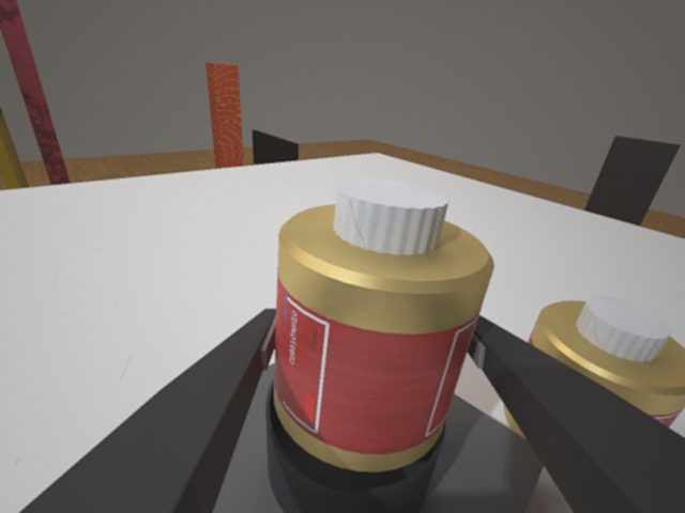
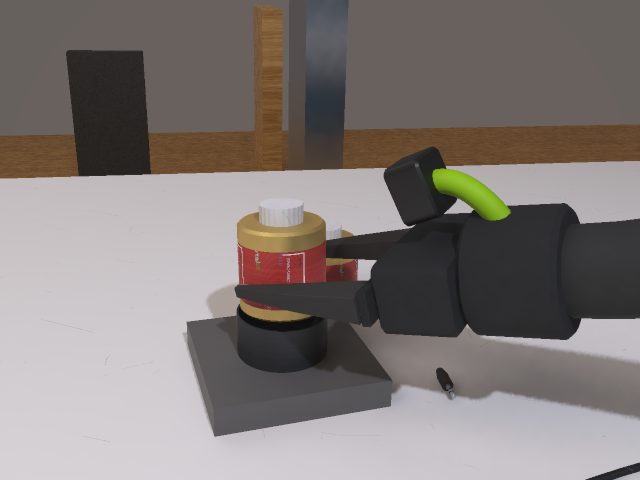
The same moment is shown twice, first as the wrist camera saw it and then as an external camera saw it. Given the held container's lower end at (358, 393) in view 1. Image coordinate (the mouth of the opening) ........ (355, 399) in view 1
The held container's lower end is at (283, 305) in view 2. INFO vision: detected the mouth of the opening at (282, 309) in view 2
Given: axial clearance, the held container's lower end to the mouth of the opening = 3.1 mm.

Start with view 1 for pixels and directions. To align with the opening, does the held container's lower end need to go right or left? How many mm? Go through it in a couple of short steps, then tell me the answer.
Leading end at (358, 393), opening at (355, 399)
Gap along the axis ≈ 3.1 mm
Pushed straight in, it lands at (357, 399)
Its miss has a component of 2.2 px right
Scale that way ≈ 2.76 px/mm
Offset = 2.2 / 2.76 = 0.8 mm
So: 0.8 mm left
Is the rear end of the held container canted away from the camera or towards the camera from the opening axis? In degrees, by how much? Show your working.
Leading end at (358, 393)
50 mm back along its center line: (379, 270)
If it were straight, that would be at (374, 273)
The difference has a component of 4.3 px away from the camera
At about 1.65 px/mm, that's 4.3 / 1.65 = 2.6 mm
Its rear end leans asin(2.6 / 50) = 3° that way, so its leading end points towards the camera
So: 3 degrees away
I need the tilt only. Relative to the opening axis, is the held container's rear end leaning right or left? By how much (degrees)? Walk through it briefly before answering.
Leading end at (358, 393)
50 mm back along its center line: (379, 270)
If it were straight, that would be at (374, 273)
The difference has a component of 4.3 px right
At about 3.39 px/mm, that's 4.3 / 3.39 = 1.3 mm
Its rear end leans asin(1.3 / 50) = 1° that way, so its leading end points left
So: 1 degree right
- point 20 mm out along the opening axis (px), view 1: (361, 357)
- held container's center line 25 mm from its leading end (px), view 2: (282, 272)
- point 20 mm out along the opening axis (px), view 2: (282, 283)
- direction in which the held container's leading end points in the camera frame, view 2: [0.00, 0.95, 0.31]
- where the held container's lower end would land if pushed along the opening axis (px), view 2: (283, 309)
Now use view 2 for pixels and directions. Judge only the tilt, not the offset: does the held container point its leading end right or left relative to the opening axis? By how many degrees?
1 degree right
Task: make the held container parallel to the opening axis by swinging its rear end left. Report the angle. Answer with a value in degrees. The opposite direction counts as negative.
-1
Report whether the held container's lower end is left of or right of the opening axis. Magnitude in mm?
0.4 mm right
